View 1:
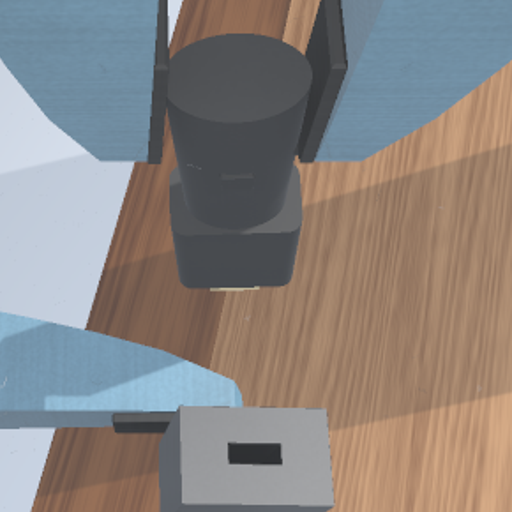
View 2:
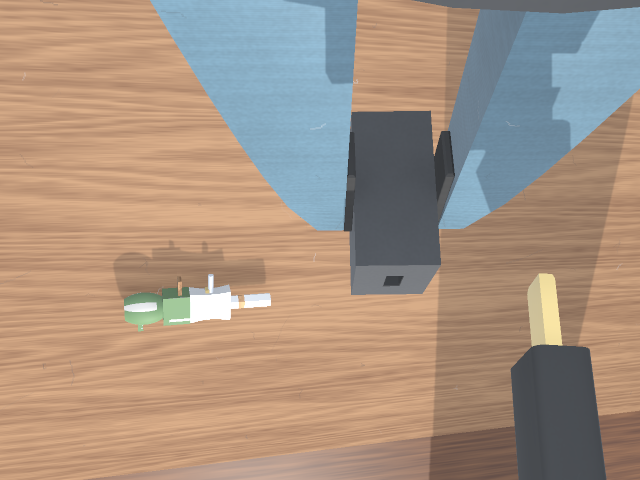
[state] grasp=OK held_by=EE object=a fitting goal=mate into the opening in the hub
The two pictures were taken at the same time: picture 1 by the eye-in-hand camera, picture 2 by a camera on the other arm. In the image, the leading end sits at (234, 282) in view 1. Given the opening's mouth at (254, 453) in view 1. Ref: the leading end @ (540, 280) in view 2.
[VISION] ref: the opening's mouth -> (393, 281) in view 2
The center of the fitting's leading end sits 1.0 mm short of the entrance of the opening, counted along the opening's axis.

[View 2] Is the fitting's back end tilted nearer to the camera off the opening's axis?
Yes
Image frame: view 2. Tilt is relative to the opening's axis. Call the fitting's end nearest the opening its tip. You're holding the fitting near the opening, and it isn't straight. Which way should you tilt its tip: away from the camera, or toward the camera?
toward
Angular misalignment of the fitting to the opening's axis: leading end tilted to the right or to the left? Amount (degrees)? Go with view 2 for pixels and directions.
1.8° right
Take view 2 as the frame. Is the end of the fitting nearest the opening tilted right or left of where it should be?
right
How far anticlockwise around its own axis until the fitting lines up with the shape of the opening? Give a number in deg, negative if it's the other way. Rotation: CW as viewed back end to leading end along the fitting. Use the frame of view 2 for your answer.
0.0
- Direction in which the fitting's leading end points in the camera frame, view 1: [0.11, 0.36, 0.92]
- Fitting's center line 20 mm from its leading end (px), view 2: (548, 363)
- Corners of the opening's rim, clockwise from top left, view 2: (386, 276), (403, 276), (398, 285), (383, 286)
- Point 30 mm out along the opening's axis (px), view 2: (398, 410)
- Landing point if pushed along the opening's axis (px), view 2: (539, 276)
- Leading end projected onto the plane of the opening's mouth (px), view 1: (233, 284)
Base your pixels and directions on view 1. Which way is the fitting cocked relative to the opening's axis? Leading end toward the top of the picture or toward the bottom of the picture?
Up
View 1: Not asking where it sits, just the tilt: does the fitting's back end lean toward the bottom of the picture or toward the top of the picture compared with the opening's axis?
Down
